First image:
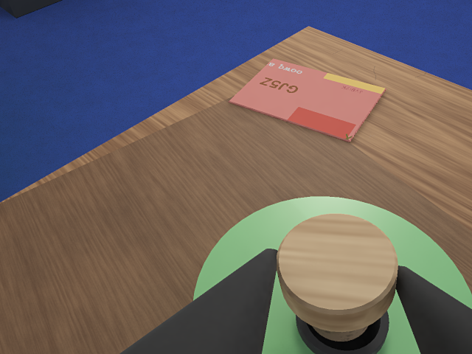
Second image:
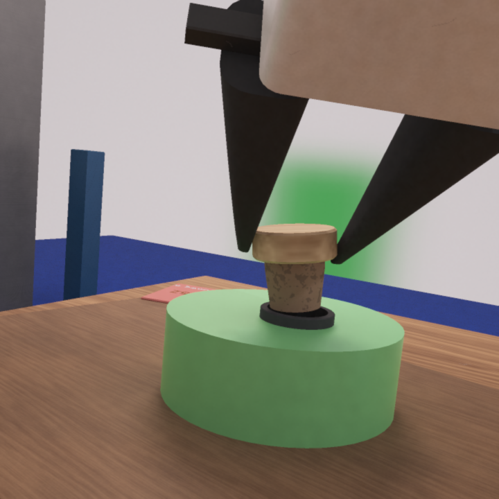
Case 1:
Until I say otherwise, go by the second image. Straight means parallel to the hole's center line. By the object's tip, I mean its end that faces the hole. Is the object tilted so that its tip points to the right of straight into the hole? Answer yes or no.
yes
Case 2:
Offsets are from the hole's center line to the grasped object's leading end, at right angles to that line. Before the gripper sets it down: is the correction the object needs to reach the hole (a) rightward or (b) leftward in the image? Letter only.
a
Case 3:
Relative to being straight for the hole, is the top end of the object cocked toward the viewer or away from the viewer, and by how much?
Toward the viewer, 2°
